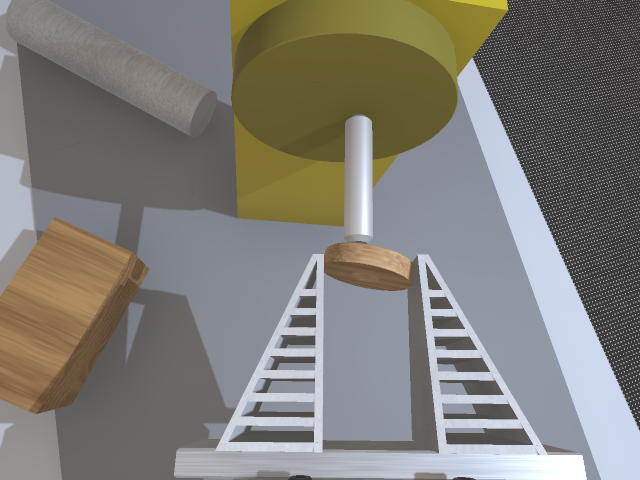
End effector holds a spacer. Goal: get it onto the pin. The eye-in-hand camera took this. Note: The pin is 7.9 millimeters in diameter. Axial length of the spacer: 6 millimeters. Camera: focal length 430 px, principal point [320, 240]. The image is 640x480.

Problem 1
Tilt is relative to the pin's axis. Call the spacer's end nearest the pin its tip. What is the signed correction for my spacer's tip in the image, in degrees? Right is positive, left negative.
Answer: -11°
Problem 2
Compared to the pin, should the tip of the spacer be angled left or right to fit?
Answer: Left.
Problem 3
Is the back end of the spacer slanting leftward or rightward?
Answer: It slants leftward.
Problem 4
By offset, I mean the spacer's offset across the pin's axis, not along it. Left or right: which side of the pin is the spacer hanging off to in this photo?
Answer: right
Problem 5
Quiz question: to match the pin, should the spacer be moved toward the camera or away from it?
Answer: Toward it
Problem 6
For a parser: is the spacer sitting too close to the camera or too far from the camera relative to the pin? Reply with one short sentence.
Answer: It is too far from the camera.
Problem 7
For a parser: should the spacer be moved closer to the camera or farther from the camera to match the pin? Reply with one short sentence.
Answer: It should be moved closer to the camera.
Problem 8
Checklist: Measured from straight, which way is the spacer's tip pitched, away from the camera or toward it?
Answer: The tip is pitched 4° away from the camera.
